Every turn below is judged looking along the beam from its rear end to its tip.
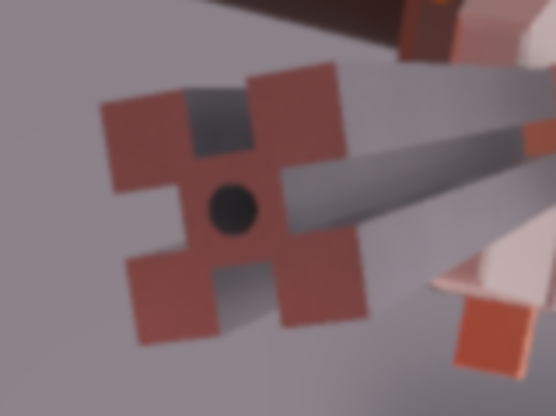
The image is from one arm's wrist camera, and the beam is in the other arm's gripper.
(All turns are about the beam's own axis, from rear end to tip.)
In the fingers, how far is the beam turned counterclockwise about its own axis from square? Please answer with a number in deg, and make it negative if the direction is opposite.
-18
